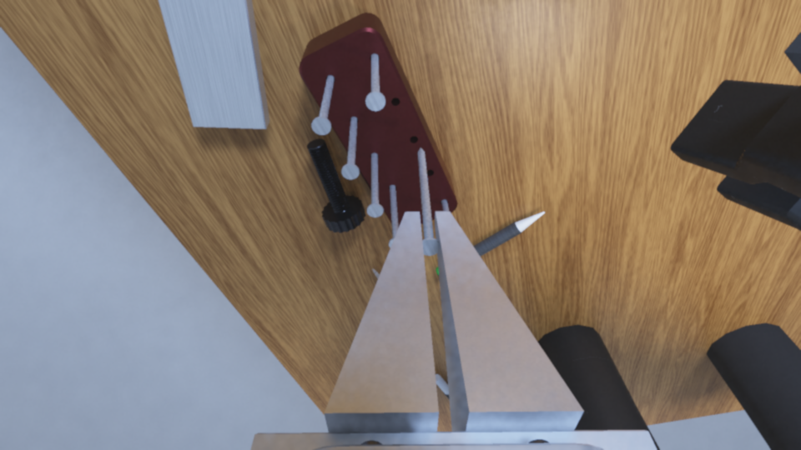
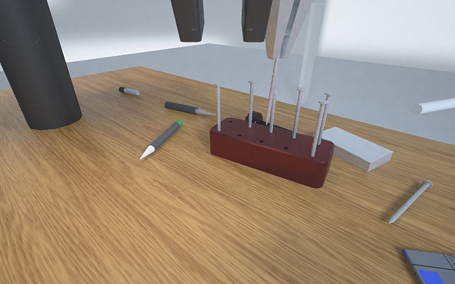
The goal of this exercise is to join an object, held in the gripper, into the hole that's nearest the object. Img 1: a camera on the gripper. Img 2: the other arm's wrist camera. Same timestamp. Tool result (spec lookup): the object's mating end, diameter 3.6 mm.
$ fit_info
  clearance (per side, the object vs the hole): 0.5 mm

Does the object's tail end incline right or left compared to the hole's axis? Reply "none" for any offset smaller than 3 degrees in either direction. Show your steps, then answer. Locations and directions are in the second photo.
Leading end at (266, 124)
50 mm back along its center line: (275, 70)
If it were straight, that would be at (271, 70)
The difference has a component of 3.8 px right
At about 1.22 px/mm, that's 3.8 / 1.22 = 3.1 mm
Its tail end leans asin(3.1 / 50) = 4° that way, so its leading end points left
Answer: right
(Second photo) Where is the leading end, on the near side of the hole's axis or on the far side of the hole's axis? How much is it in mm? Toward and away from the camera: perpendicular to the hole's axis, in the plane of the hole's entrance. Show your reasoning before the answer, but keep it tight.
The second photo: leading end at (266, 124), hole at (261, 141)
The first photo: leading end at (420, 148), hole at (413, 139)
Let g be the gap along the axis, d the offset away from the second photo's camera, and s the offset to the right in the second photo
s ≈ 3.5 mm
In the second photo it looks 15.8 mm out along the axis: 0.88 g + 0.48 d = 15.8
In the first photo it looks 2.8 mm across the axis (right is positive): -0.81 d - 0.58 s = 2.8
Solving: g = 21.2 mm, d = -6.0 mm
Answer: 6.0 mm to the near side
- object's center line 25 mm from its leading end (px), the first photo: (423, 173)
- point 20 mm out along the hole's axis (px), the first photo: (416, 158)
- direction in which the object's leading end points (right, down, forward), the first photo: [-0.01, -0.61, 0.79]
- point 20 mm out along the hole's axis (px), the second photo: (262, 123)
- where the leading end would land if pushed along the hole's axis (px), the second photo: (264, 144)
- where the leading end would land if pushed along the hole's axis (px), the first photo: (417, 128)
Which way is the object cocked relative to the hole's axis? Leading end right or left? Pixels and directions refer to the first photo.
right
